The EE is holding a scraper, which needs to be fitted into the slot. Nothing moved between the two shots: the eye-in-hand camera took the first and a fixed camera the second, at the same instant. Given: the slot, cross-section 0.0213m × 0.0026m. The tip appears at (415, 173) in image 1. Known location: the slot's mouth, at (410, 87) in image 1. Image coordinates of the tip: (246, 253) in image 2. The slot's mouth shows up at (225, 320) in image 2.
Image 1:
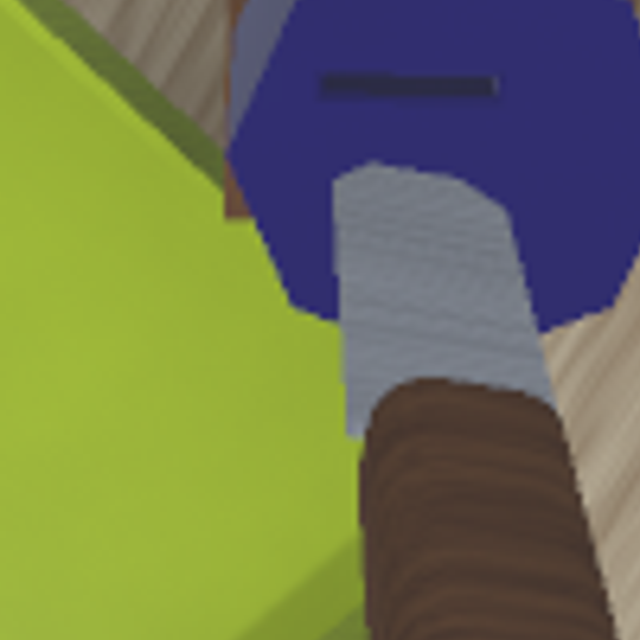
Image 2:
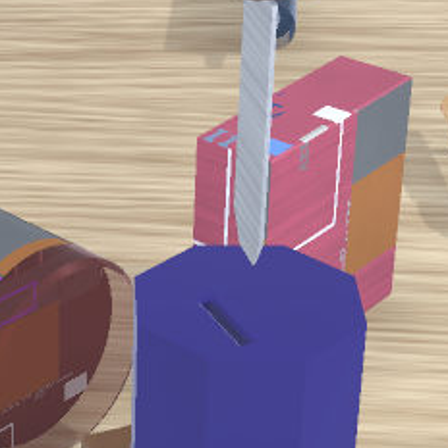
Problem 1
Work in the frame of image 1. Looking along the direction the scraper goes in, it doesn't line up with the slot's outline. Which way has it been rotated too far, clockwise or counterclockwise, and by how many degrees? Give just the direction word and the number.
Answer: clockwise 10
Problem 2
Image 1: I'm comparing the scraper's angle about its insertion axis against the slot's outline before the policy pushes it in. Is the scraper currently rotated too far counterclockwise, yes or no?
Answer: No.
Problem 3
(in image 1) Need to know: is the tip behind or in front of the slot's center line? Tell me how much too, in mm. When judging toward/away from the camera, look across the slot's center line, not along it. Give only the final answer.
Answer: Behind, 4.6 mm
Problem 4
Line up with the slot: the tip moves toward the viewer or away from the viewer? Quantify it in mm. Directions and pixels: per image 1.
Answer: Toward, 4.6 mm
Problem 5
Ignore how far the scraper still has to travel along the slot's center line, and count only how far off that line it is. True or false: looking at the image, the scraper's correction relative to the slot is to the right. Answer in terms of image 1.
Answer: True
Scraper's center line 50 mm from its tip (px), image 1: (446, 365)
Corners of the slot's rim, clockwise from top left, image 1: (325, 76), (496, 78), (496, 98), (324, 96)
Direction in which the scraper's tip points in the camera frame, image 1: [-0.07, -0.31, 0.95]
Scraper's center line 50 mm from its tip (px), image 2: (257, 57)
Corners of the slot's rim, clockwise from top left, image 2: (200, 299), (210, 297), (250, 341), (240, 343)
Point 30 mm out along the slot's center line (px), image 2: (230, 209)
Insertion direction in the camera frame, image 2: [0.03, 0.86, 0.52]
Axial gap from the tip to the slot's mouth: 17.3 mm
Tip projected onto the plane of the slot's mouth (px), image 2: (243, 316)
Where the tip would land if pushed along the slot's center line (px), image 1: (407, 123)
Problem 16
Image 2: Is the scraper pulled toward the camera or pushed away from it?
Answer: pushed
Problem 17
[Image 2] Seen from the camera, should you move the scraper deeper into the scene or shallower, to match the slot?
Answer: Shallower
